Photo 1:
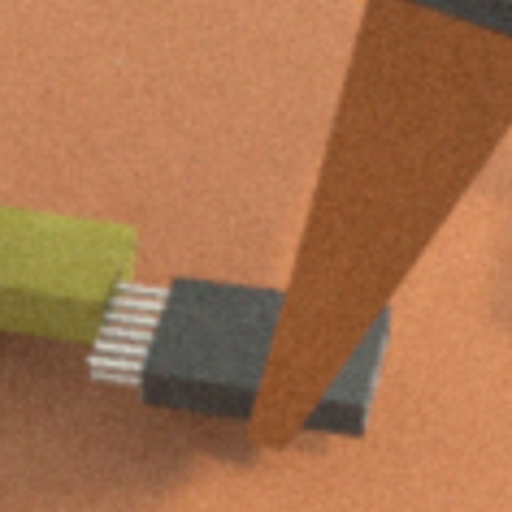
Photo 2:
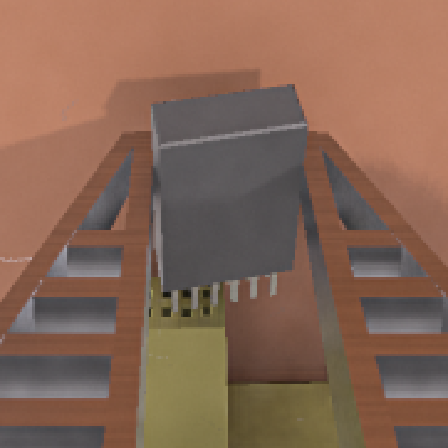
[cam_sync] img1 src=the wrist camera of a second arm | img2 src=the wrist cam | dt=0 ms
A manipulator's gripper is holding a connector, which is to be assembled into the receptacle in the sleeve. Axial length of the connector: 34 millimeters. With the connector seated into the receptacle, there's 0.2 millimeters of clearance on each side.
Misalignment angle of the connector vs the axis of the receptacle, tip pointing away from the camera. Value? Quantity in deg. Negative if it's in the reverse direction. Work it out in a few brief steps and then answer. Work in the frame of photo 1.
If it were straight, the connector would be seen about 78° from end-on
It's seen about 75° from end-on
Its rear end leans 78 - 75 = 3° towards the camera, so its tip points away from the camera
Answer: 3
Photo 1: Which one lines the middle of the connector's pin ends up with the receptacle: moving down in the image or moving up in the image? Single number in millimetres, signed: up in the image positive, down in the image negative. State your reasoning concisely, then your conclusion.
Tip at [105, 331], receptacle at [119, 285]
Gap along the axis ≈ 0.4 mm
Pushed straight in, it lands at [101, 330]
Its miss has a component of 47.6 px down in the image
Scale that way ≈ 7.94 px/mm
Offset = 47.6 / 7.94 = 6.0 mm
Answer: 6.0
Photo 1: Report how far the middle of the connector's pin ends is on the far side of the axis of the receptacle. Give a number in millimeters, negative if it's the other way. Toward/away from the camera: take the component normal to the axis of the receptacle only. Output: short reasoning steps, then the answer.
Photo 1: tip at [105, 331], receptacle at [119, 285]
Photo 2: tip at [221, 291], receptacle at [157, 302]
Let g be the gap along the axis, d the offset away from photo 1's camera, and s the offset downward in photo 1
s ≈ 6.0 mm
In photo 1 it looks -0.8 mm out along the axis: 0.98 g + 0.2 d = -0.8
In photo 2 it looks 8.4 mm across the axis (right is positive): -0.72 d + 0.69 s = 8.4
Solving: g = 0.4 mm, d = -5.9 mm
Answer: -5.9
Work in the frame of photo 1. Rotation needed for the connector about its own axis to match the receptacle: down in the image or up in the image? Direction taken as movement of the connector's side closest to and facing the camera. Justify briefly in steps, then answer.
Across its tip, its midline runs from [89, 370] to [120, 293]
Matched to the receptacle, that would run from [88, 363] to [120, 300]
So it's rolled about 10° down in the image
Answer: Up
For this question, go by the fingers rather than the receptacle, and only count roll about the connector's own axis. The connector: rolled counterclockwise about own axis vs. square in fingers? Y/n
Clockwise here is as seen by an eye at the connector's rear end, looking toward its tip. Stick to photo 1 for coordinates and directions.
Yes
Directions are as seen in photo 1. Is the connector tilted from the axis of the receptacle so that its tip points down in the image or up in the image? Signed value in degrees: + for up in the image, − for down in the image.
-1
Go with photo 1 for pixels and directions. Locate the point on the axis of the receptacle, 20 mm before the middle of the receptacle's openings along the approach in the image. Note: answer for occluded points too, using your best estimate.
[272, 310]
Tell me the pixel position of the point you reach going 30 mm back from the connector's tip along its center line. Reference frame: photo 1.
[343, 366]
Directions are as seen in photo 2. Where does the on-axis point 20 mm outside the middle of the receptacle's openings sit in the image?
[148, 198]
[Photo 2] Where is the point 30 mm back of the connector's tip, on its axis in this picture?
[227, 137]
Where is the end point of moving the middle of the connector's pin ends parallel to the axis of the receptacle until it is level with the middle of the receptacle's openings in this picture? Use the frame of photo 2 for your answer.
[222, 293]
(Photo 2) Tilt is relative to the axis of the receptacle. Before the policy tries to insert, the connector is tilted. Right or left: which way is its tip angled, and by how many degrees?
Left, 2 degrees
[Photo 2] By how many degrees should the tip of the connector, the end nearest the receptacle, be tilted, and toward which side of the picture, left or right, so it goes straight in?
2° to the right
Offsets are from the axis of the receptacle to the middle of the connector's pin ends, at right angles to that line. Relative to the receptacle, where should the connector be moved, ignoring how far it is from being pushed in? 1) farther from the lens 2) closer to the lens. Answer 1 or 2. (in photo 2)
2
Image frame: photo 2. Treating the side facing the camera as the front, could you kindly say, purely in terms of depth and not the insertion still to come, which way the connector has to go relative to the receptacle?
Toward the front
